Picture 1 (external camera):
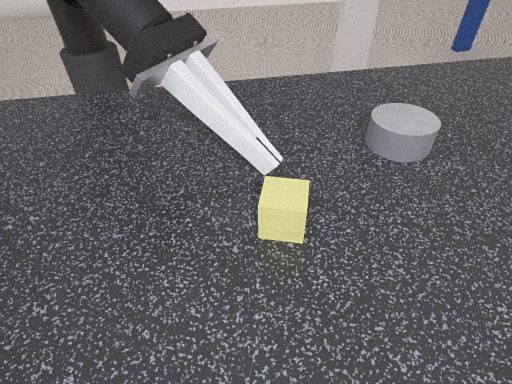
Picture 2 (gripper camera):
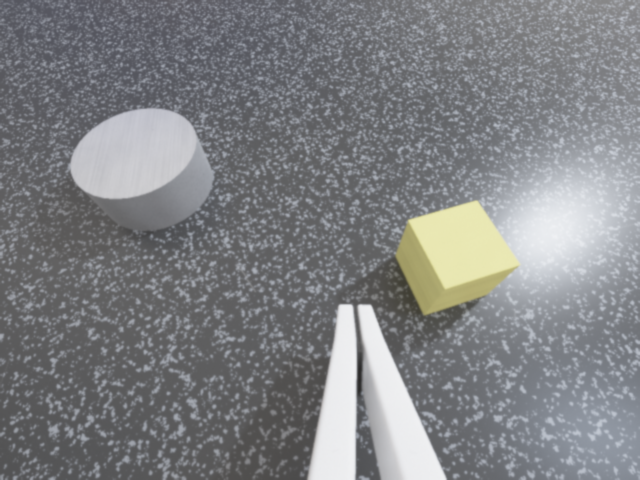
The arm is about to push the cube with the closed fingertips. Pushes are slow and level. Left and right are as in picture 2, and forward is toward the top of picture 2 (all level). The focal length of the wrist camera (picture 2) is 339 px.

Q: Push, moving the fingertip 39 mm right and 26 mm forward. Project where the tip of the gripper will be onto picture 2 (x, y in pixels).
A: [434, 270]

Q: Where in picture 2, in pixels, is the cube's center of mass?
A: [449, 259]

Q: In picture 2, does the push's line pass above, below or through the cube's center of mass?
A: Through it

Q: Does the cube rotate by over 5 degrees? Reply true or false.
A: false

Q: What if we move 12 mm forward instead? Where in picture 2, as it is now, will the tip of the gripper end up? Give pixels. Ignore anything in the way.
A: [352, 298]
